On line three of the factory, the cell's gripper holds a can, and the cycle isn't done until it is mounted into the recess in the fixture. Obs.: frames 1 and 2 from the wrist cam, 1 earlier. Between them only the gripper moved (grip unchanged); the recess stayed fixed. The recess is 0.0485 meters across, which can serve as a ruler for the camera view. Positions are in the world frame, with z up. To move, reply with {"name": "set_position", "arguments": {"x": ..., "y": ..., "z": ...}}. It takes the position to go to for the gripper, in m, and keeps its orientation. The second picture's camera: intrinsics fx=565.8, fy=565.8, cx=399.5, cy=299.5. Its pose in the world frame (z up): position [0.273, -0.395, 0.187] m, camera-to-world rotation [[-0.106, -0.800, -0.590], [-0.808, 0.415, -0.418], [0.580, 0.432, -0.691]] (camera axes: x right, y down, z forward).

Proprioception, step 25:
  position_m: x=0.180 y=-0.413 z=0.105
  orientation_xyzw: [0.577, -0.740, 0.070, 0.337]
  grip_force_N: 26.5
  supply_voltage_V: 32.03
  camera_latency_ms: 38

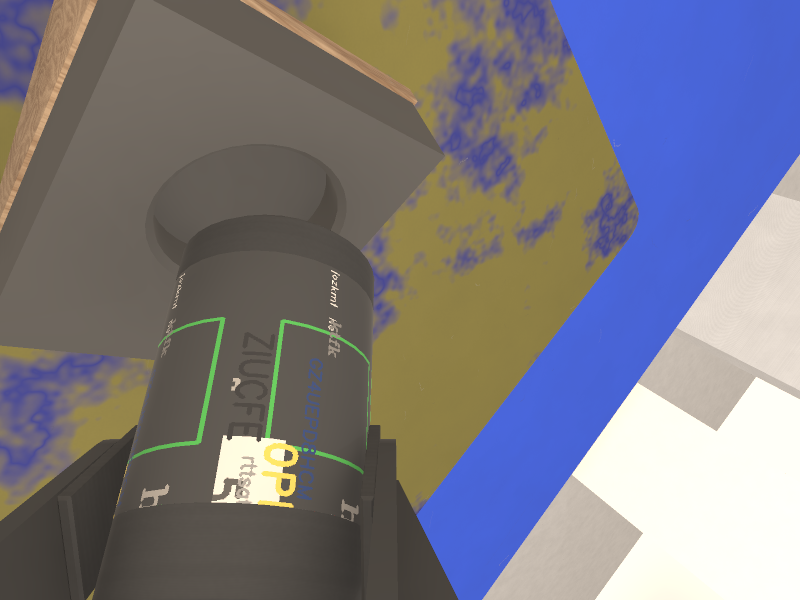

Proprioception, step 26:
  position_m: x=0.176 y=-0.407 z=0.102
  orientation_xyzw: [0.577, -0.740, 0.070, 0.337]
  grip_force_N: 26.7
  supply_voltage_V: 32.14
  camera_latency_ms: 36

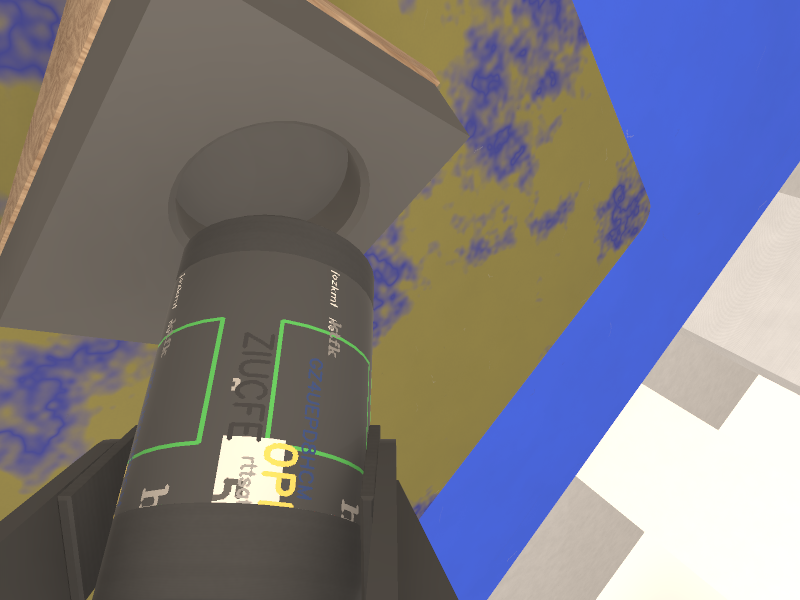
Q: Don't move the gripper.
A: {"name": "set_position", "arguments": {"x": 0.176, "y": -0.407, "z": 0.102}}
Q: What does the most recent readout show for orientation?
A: [0.577, -0.740, 0.070, 0.337]
